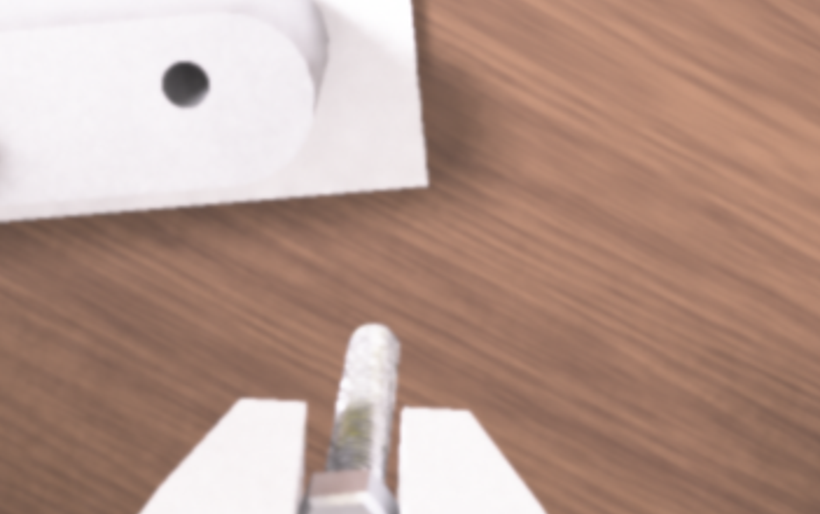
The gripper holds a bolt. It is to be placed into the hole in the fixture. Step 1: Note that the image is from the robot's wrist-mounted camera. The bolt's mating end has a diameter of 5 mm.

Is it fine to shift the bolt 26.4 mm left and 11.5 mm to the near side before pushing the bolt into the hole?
Yes. It's already straight, so go ahead.
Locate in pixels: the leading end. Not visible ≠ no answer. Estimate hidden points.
(374, 347)
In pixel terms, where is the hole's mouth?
(185, 84)
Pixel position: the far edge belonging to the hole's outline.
(179, 108)
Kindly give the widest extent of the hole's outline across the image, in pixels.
50 px
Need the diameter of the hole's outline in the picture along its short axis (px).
48 px
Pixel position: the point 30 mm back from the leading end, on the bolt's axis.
(351, 499)
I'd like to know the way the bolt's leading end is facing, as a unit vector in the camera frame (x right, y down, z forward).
[0.09, -0.20, 0.98]
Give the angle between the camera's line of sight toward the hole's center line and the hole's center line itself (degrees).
17 deg
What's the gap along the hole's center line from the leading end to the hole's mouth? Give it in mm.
29.2 mm
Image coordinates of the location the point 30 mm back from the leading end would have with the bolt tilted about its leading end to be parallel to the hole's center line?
(361, 500)
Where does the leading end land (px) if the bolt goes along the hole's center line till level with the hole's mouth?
(383, 243)
